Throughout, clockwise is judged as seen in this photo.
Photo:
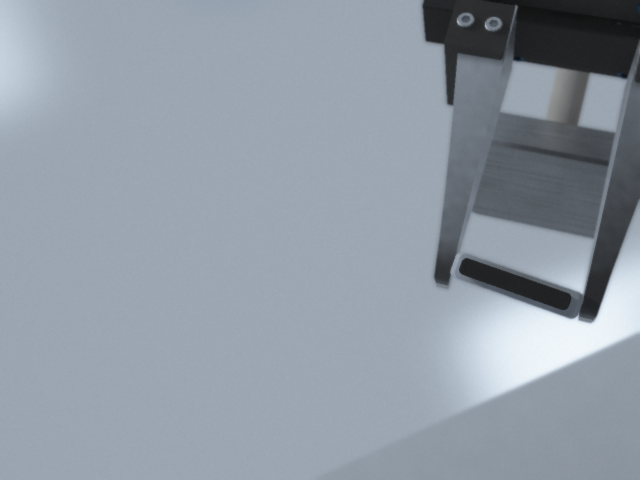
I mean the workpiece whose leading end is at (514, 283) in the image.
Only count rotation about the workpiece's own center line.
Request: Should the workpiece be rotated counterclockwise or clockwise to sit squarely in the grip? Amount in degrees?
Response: 6° counterclockwise
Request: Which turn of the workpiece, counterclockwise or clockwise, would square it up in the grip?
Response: counterclockwise
